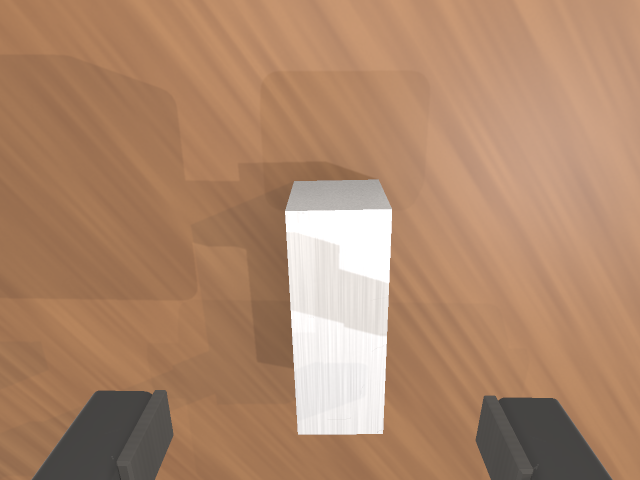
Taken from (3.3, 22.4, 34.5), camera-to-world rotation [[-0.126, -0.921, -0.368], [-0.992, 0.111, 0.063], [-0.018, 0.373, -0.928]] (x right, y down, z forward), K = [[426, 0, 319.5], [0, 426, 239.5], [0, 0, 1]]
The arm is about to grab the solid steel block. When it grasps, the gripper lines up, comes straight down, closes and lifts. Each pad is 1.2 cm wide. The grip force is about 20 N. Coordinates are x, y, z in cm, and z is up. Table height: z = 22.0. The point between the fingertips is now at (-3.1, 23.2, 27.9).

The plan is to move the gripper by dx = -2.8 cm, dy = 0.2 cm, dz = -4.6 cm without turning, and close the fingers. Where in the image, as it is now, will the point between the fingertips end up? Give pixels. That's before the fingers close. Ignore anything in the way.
(330, 374)

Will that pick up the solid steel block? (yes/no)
yes
